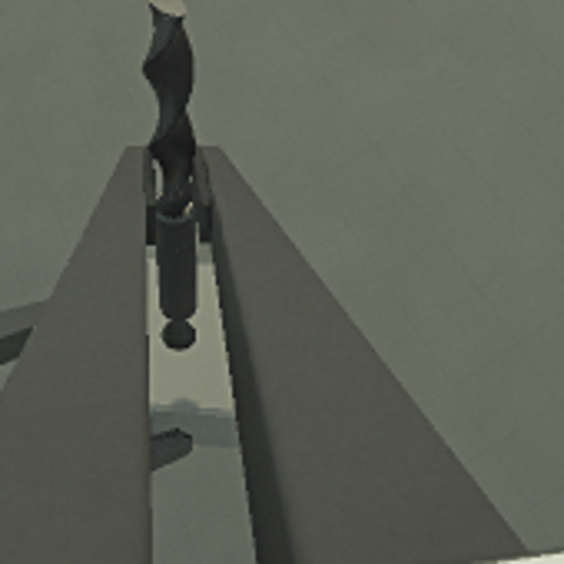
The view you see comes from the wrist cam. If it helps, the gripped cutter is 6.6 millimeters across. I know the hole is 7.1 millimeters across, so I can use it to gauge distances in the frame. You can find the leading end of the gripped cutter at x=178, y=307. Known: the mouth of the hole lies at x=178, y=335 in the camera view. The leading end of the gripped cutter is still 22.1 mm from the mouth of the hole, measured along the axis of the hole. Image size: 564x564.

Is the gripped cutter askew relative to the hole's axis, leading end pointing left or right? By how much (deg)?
right, 3 deg
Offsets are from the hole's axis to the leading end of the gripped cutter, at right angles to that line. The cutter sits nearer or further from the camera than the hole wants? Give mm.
Nearer, 4.6 mm.
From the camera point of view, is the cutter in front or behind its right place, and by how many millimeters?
In front, 4.6 mm
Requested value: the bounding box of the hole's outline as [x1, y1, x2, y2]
[161, 319, 196, 350]
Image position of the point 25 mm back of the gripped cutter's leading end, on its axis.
x=175, y=238
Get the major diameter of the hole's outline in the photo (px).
35 px
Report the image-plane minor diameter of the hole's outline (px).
31 px
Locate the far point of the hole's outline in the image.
x=180, y=319
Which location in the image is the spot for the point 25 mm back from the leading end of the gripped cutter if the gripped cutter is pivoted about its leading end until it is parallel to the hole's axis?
x=184, y=237
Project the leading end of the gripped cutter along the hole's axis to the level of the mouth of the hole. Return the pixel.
x=173, y=355
